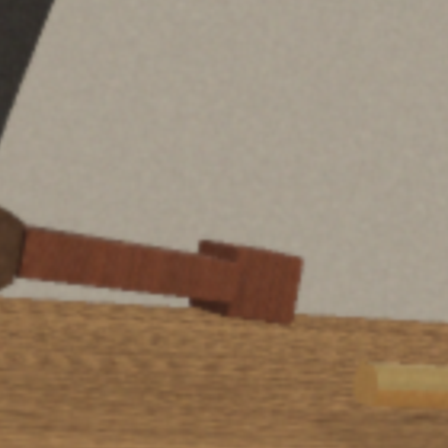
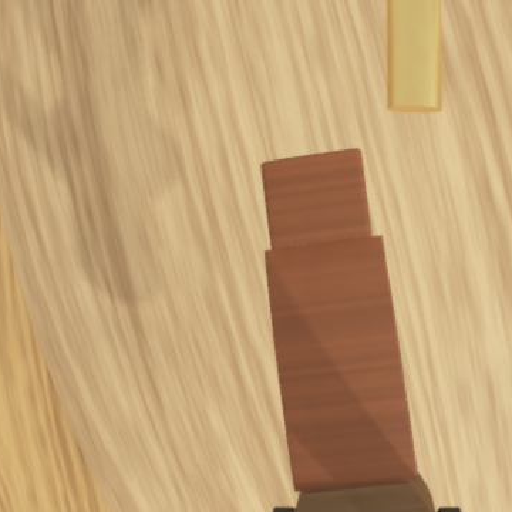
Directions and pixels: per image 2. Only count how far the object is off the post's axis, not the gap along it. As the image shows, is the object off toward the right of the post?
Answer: No
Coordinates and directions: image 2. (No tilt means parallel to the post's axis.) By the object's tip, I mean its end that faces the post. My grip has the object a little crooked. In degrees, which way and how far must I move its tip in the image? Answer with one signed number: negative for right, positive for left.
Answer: -7°
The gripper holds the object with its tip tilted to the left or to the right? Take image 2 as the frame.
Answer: The tip is tilted to the left.
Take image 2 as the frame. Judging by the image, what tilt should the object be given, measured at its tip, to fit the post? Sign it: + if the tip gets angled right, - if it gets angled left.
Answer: 7°
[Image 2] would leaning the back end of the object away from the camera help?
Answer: yes
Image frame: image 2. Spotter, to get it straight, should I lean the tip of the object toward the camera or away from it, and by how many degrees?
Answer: Toward the camera, 5°
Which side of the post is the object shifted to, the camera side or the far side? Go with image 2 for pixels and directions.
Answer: The camera side, 12.2 mm.
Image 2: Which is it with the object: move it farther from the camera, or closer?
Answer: Move it farther from the camera, 12.2 mm.
